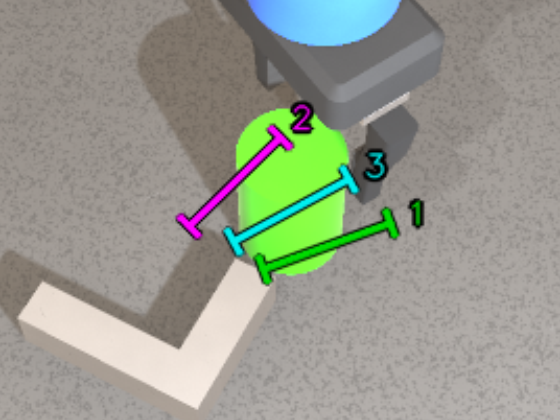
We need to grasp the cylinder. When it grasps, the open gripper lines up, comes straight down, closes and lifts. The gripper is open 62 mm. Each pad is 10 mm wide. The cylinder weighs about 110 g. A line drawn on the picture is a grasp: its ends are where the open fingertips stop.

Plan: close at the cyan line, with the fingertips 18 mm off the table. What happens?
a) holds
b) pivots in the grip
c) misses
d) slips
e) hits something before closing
a
